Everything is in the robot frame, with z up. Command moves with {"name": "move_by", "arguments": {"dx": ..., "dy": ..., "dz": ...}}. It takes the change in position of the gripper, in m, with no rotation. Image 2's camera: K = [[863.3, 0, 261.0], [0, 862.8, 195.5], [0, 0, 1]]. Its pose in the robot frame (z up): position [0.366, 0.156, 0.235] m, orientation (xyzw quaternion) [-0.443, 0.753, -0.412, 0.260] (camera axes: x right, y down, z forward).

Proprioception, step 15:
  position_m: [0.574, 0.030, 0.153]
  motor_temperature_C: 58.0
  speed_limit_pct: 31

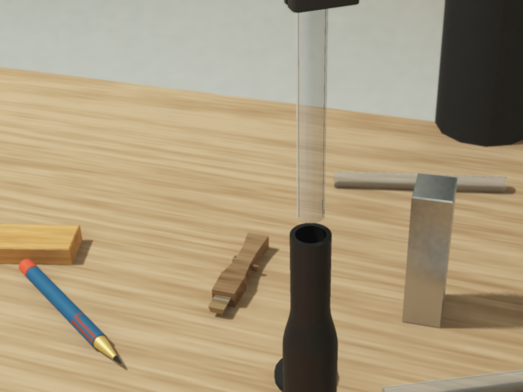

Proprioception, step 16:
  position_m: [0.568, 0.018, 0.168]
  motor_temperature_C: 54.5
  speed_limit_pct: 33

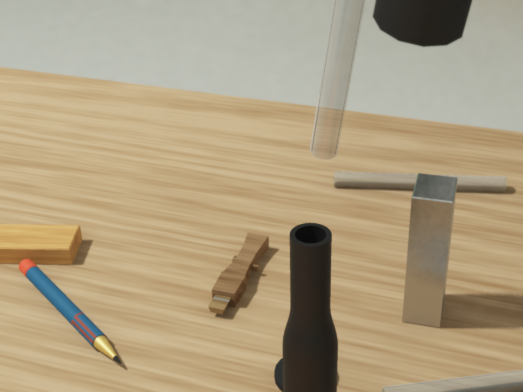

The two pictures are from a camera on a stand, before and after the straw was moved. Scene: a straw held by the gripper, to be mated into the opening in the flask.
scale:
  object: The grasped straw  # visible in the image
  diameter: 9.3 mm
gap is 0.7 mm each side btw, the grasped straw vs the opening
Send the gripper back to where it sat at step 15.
{"name": "move_by", "arguments": {"dx": 0.006, "dy": 0.012, "dz": -0.015}}
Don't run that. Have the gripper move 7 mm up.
{"name": "move_by", "arguments": {"dx": 0.000, "dy": 0.000, "dz": 0.007}}
